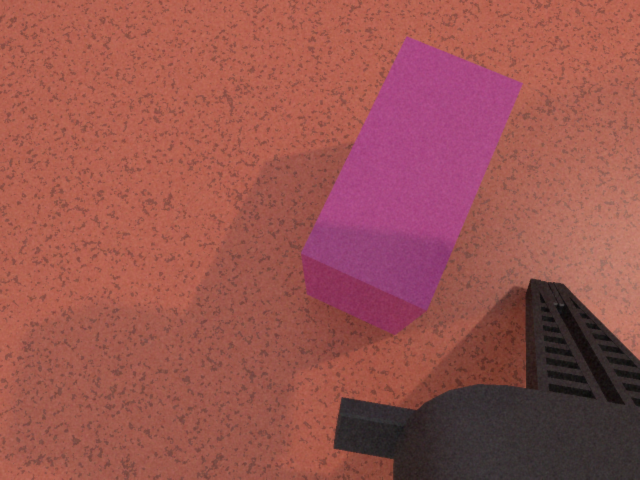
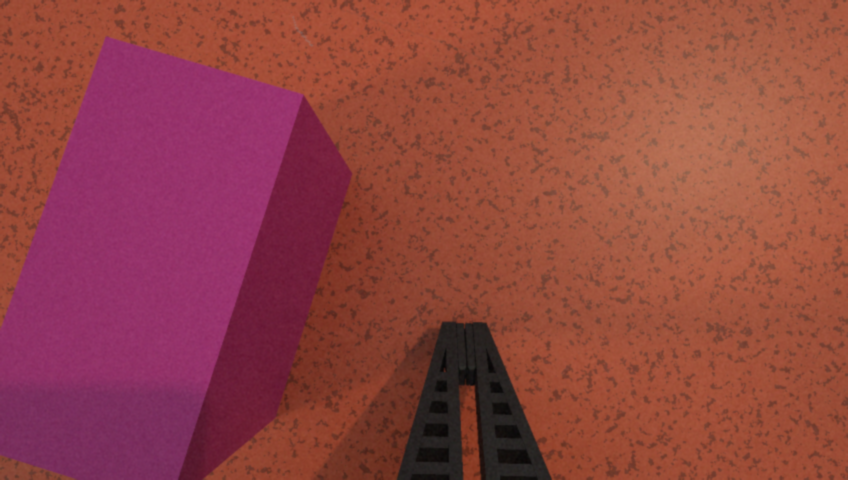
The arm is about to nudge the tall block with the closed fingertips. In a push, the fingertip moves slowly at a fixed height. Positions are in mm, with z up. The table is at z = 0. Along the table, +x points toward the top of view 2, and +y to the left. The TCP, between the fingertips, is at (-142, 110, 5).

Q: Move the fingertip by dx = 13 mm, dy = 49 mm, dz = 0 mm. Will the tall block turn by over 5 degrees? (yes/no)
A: no
